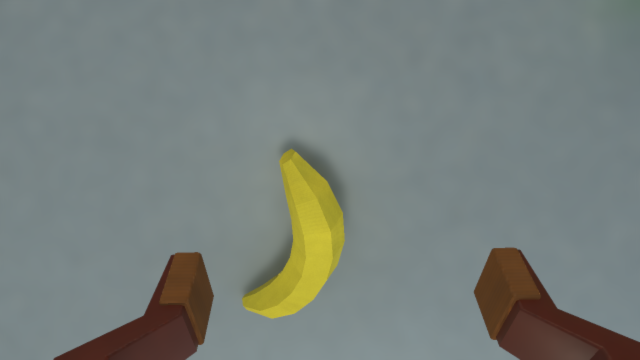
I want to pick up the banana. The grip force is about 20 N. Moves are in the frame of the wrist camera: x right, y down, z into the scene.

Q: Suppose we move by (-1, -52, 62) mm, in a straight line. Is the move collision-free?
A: Yes

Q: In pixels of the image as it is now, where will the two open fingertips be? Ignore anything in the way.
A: (240, 139) and (428, 137)

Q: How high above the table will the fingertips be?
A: 24 mm
